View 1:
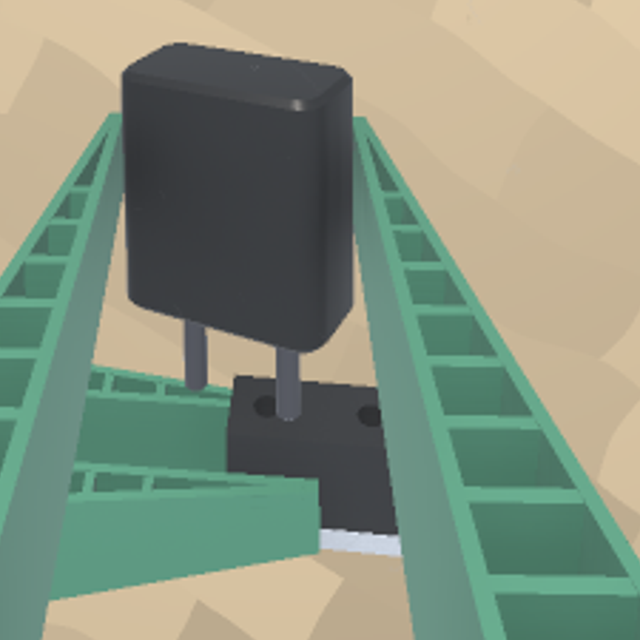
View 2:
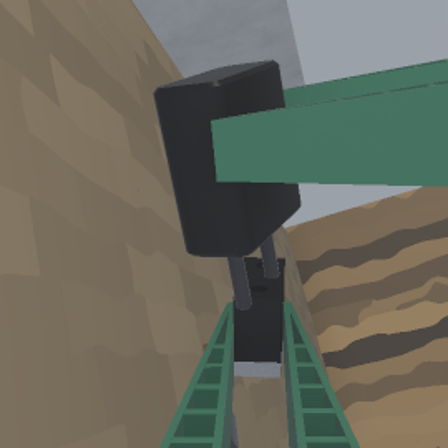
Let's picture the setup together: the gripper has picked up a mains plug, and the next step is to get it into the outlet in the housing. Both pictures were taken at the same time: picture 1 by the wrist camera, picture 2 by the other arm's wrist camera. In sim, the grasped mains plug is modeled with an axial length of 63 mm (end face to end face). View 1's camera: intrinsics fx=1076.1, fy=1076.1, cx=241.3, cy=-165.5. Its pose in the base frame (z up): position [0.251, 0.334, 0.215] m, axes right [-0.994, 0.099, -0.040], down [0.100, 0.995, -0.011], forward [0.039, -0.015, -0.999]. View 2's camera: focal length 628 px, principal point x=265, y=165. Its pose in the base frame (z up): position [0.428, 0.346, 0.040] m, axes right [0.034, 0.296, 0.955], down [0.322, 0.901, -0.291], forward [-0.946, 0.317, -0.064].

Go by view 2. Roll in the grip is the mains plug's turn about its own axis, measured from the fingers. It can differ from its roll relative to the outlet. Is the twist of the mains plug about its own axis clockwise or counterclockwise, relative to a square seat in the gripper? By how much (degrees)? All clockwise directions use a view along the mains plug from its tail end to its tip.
27° clockwise
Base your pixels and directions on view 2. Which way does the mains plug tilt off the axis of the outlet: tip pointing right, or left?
right
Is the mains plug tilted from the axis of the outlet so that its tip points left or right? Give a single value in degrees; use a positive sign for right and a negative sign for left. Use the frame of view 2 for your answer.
10
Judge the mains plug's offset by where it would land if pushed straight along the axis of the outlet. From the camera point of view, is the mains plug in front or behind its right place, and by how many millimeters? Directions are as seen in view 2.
In front, 14 mm
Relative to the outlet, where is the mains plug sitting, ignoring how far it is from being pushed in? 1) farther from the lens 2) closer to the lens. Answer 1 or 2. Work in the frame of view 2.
2
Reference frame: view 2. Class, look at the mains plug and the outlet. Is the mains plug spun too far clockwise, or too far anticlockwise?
clockwise
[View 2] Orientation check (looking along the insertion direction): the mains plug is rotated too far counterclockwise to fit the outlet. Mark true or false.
False
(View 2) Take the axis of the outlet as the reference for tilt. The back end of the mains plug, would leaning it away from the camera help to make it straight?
Yes
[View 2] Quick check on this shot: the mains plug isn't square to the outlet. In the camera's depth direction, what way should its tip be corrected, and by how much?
Toward the camera, 2°
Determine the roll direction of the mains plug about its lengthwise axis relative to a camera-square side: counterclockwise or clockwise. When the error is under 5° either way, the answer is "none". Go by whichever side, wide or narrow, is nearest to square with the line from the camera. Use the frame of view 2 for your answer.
clockwise
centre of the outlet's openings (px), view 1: x=319, y=411
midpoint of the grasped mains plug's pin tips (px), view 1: x=241, y=399
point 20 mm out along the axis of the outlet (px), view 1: x=322, y=320
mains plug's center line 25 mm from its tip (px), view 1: x=239, y=271
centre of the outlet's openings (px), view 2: x=261, y=276
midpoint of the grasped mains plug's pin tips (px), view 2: x=259, y=291
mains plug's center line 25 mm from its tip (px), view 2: x=244, y=209
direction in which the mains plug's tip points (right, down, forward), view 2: [0.16, 0.96, 0.24]
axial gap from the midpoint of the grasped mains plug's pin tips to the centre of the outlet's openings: 1 mm
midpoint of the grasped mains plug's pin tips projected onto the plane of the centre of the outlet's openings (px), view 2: x=259, y=295
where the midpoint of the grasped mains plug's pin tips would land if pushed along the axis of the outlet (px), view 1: x=241, y=405
